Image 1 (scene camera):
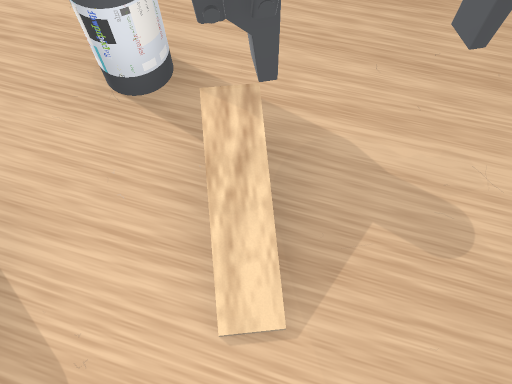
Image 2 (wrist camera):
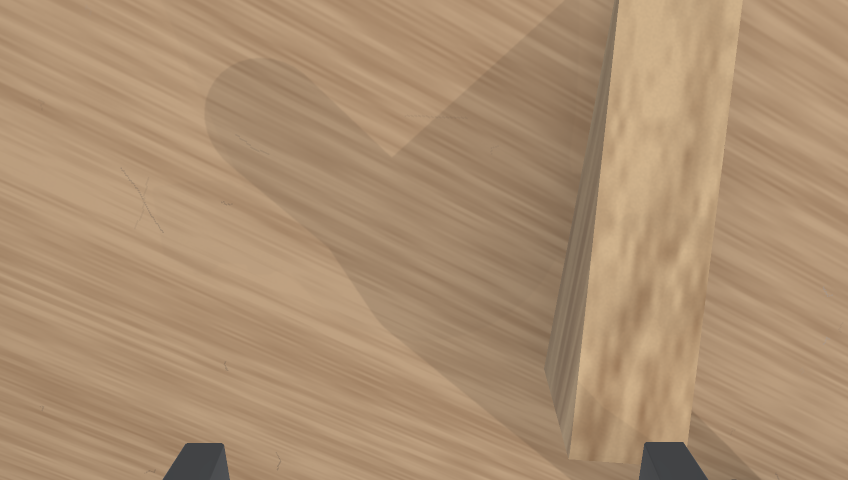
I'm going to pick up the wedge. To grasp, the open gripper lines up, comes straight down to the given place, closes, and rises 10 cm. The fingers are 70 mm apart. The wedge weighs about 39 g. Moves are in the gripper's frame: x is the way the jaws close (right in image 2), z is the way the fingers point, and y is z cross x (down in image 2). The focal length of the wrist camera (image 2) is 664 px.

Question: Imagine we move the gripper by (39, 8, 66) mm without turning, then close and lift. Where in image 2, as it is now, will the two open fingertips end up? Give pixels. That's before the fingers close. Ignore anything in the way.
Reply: (447, 319) and (710, 317)

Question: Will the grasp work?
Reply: Yes

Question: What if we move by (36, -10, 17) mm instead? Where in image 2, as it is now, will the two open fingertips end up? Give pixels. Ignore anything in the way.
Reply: (440, 367) and (814, 365)
